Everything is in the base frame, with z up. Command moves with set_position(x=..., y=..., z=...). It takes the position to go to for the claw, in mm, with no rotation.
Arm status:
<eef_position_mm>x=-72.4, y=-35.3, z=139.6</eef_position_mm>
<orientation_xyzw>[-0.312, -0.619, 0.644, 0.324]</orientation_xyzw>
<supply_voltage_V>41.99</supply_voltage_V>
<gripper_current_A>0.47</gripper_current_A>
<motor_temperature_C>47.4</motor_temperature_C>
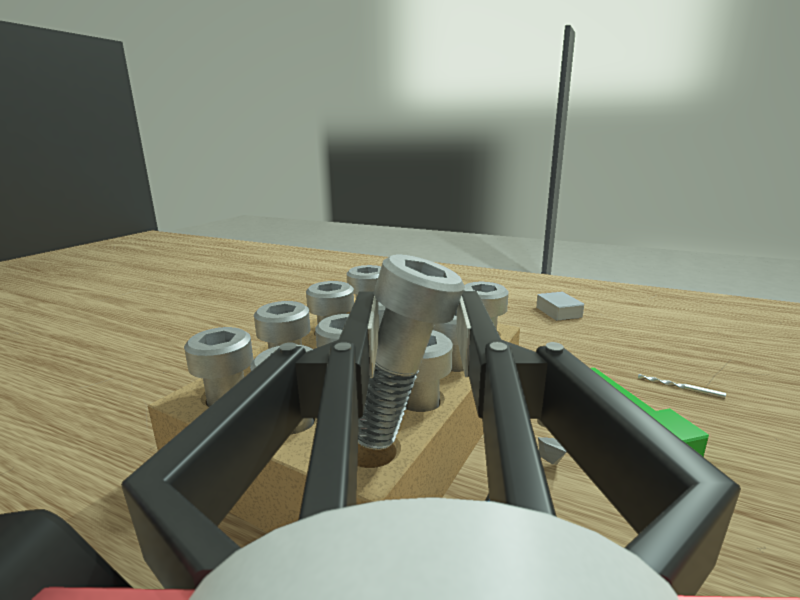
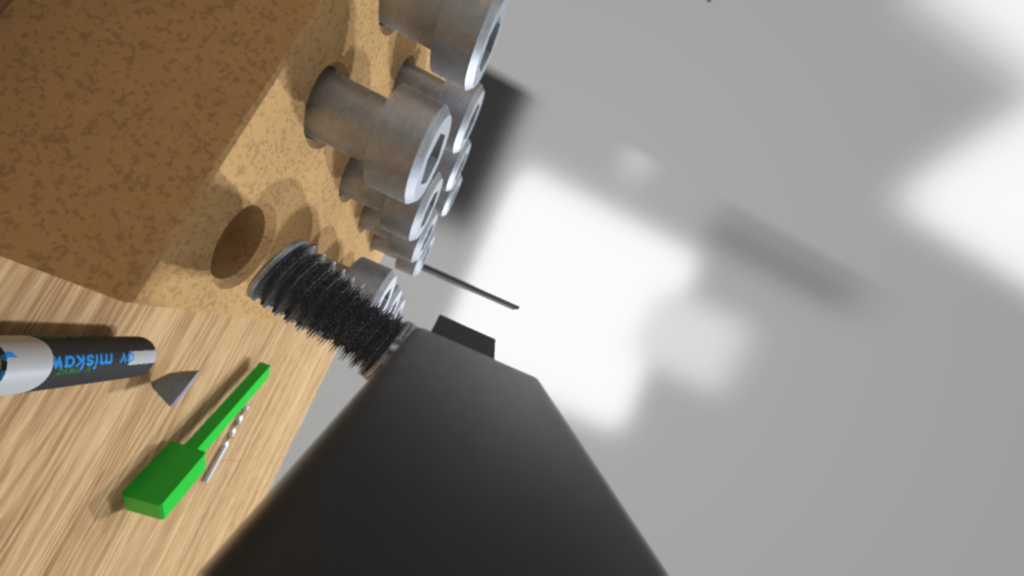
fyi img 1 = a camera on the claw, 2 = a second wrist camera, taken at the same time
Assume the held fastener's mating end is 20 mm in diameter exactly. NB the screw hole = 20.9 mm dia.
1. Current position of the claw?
x=-72.4, y=-35.3, z=139.6

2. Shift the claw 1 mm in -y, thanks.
set_position(x=-72.4, y=-36.3, z=139.6)

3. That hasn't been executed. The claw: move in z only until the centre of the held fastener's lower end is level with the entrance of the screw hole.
set_position(x=-72.4, y=-35.3, z=129.7)
